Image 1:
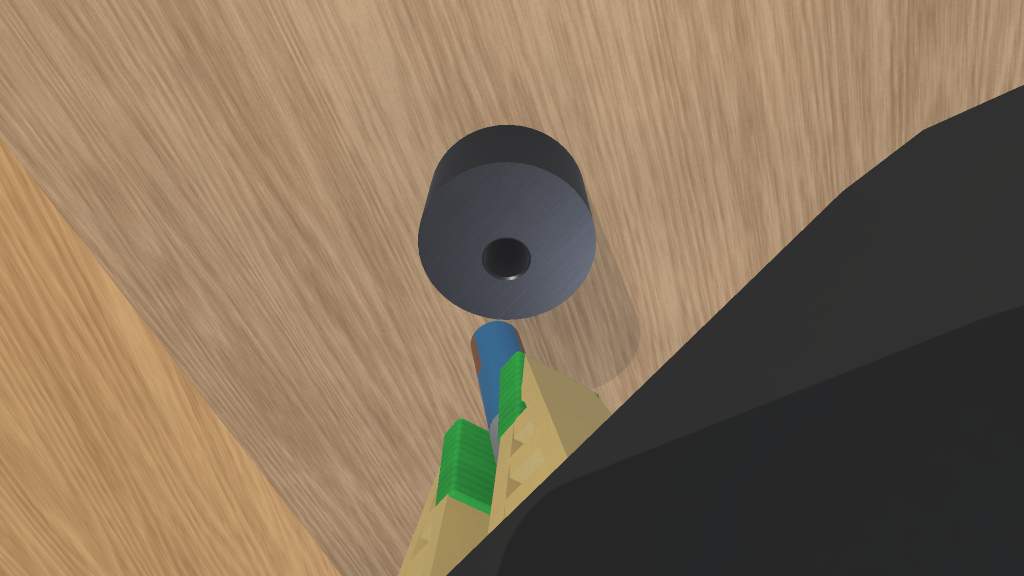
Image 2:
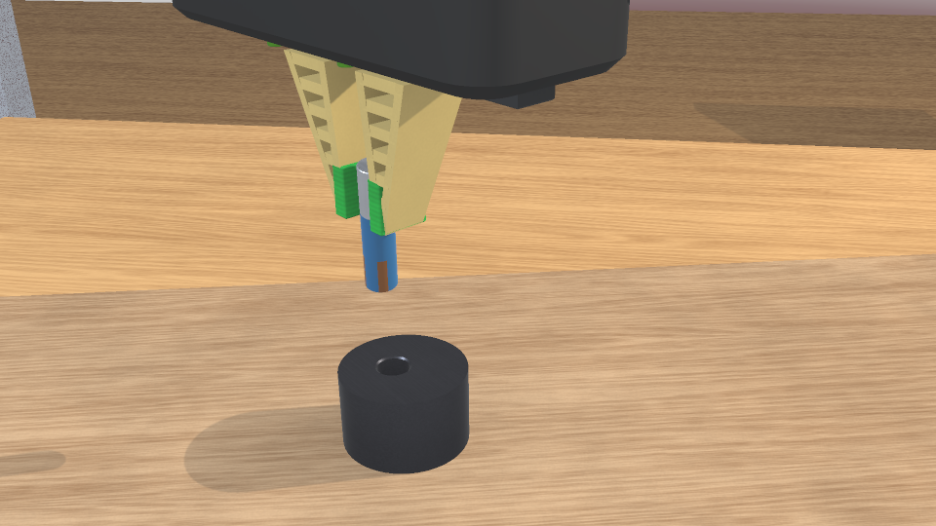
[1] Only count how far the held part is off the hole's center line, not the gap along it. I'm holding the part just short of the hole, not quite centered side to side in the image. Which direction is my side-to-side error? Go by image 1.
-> Leftward.

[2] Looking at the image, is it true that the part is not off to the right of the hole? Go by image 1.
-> Yes

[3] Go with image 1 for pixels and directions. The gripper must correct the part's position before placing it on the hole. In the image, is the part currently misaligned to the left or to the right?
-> To the left

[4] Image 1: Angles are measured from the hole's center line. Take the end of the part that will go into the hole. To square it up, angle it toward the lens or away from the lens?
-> Toward the lens

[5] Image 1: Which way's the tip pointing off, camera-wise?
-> Away from the camera.

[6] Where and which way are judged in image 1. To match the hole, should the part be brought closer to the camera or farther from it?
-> Closer

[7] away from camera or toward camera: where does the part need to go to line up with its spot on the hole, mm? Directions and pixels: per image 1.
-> toward camera, 3.4 mm

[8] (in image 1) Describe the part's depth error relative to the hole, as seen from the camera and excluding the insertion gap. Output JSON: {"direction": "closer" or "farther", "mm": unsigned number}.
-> {"direction": "farther", "mm": 3.4}

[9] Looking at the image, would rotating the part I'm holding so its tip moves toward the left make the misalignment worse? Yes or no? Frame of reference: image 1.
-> Yes

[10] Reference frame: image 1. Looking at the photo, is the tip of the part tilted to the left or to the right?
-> To the left.
